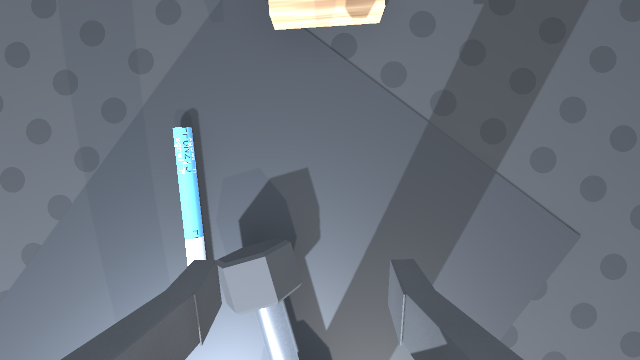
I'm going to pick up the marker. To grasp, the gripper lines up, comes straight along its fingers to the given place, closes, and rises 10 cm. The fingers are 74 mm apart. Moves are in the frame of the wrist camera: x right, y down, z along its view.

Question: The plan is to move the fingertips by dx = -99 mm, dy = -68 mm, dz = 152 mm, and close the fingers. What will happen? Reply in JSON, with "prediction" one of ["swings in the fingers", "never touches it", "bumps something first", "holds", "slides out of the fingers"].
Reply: {"prediction": "holds"}
